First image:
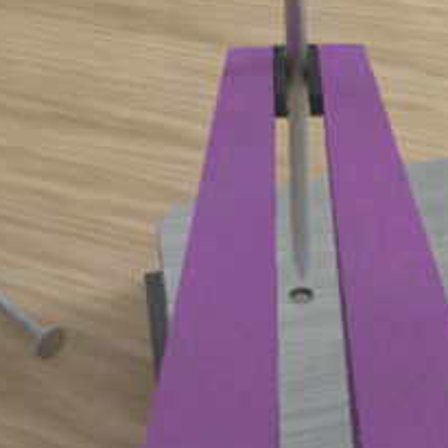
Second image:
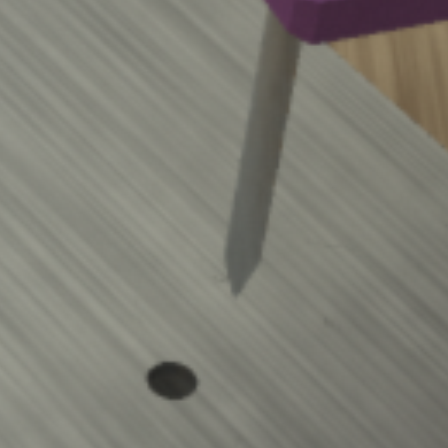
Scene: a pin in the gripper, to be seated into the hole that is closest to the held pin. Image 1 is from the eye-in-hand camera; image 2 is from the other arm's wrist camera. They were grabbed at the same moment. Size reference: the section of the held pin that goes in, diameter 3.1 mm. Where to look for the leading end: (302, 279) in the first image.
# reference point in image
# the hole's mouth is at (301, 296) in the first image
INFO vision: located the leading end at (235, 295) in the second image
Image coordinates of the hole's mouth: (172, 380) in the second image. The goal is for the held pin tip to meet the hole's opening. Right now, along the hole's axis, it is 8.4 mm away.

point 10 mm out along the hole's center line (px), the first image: (299, 251)
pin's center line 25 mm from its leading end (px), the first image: (299, 155)
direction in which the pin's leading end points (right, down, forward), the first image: [0.03, 0.90, 0.44]
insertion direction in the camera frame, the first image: [0.04, 0.90, 0.44]
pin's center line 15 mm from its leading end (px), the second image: (258, 165)
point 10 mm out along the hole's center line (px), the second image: (185, 299)
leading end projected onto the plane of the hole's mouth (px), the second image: (222, 363)
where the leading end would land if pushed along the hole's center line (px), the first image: (303, 317)

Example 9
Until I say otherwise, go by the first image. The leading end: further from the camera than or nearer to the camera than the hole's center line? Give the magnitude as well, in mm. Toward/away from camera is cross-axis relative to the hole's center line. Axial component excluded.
4.9 mm nearer

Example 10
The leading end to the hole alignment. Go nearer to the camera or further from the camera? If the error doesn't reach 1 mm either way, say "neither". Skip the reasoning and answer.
further
